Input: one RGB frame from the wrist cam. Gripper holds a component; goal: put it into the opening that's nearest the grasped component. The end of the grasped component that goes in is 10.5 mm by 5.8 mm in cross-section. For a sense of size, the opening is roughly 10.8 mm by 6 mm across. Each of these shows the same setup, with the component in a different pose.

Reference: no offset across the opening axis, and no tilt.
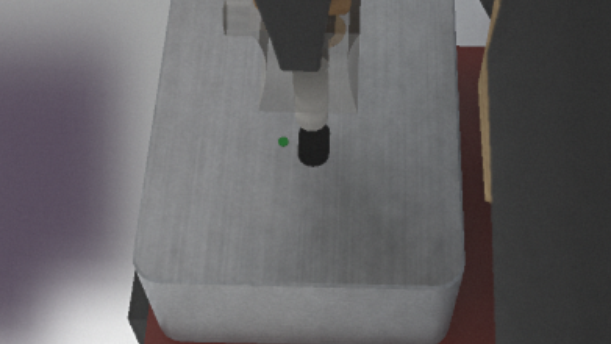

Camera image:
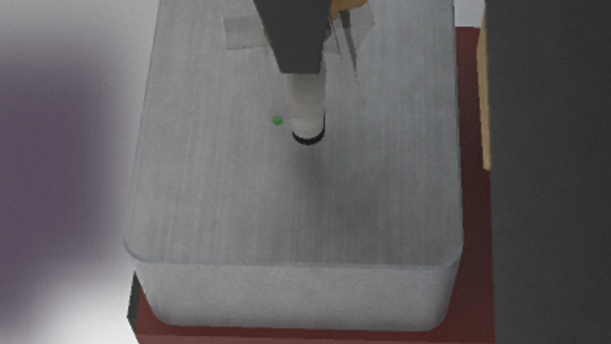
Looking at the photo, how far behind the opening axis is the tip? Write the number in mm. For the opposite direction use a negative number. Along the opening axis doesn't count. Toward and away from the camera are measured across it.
-3.0
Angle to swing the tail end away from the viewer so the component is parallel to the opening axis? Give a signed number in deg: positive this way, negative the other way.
-3
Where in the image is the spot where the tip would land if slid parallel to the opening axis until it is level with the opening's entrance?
[305, 134]
